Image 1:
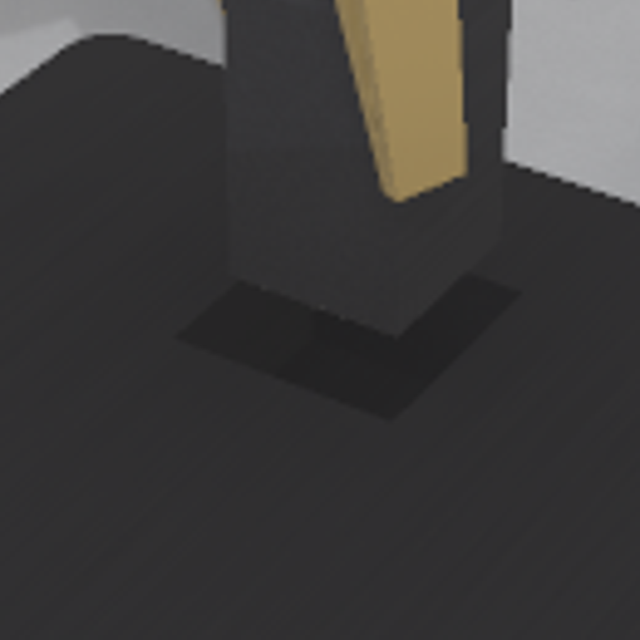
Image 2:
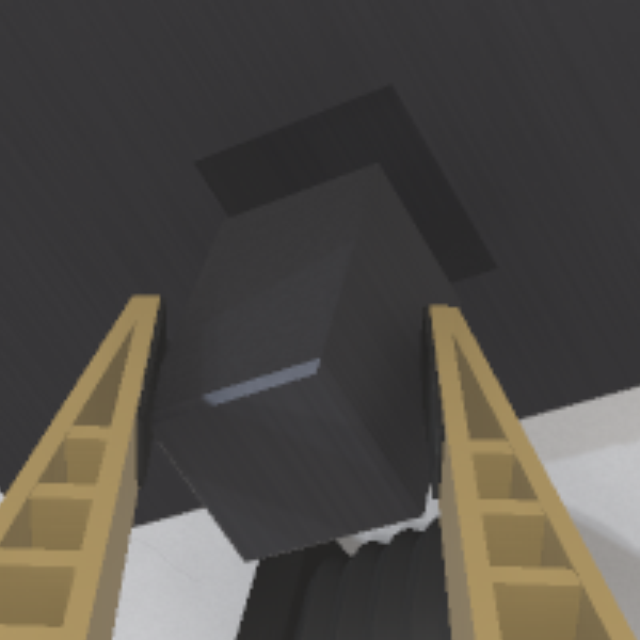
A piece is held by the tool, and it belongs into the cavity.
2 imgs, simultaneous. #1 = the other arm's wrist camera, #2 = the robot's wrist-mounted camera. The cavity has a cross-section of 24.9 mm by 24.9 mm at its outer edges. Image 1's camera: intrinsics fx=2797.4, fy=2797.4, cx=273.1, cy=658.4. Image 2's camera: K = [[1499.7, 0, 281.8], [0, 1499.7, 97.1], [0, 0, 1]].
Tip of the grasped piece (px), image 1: x=365, y=264
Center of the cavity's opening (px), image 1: x=350, y=315
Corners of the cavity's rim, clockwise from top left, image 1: x=172, y=338, x=311, y=217, x=524, y=292, x=392, y=422
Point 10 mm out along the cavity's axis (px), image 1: x=350, y=228
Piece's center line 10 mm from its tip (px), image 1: x=366, y=175
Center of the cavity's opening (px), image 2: x=344, y=215
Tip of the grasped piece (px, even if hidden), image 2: x=343, y=257
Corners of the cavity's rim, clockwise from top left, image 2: x=193, y=162, x=391, y=83, x=498, y=268, x=303, y=331
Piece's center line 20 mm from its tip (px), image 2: x=307, y=378
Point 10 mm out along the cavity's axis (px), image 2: x=328, y=268
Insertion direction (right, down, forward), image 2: [0.21, -0.49, 0.85]
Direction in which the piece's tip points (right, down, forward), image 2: [0.21, -0.49, 0.85]
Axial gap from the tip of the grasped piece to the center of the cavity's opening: 5 mm
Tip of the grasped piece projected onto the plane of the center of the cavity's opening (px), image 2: x=351, y=231
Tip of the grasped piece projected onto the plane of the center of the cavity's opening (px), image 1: x=365, y=305
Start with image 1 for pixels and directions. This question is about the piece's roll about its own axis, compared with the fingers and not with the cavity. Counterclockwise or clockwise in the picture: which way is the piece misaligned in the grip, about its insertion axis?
counterclockwise
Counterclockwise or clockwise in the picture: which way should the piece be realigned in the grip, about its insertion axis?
clockwise
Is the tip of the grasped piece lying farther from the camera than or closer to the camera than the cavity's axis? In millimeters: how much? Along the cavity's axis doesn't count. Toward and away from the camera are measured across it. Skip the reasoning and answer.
2 mm farther
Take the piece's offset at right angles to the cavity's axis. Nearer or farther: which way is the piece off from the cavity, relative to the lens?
Farther
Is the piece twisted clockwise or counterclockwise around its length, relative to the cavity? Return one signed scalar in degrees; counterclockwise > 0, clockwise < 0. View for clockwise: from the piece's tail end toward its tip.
0
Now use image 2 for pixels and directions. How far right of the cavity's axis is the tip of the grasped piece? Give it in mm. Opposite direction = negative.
1
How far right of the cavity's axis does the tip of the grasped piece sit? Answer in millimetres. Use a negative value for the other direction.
1
